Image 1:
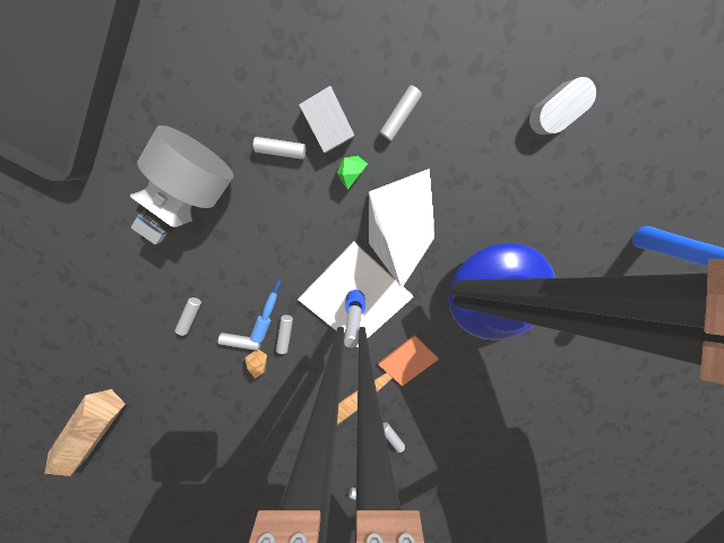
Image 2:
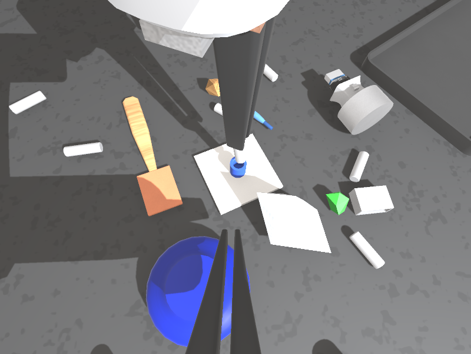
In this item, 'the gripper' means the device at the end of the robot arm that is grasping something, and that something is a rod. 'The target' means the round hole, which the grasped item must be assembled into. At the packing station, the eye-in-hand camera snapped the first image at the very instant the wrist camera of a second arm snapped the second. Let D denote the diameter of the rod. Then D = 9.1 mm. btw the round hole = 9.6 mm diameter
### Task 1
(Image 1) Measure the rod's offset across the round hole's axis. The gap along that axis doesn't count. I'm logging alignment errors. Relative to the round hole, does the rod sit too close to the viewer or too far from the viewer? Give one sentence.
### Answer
It sits too close to the viewer.

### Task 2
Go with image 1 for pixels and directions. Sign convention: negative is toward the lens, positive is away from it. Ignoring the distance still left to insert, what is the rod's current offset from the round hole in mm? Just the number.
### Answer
-2

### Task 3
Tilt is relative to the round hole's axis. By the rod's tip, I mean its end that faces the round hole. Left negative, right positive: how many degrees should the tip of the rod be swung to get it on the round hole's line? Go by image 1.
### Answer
-3°

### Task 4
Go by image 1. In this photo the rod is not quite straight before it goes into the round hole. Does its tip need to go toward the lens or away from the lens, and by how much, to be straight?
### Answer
Away from the lens, 11°
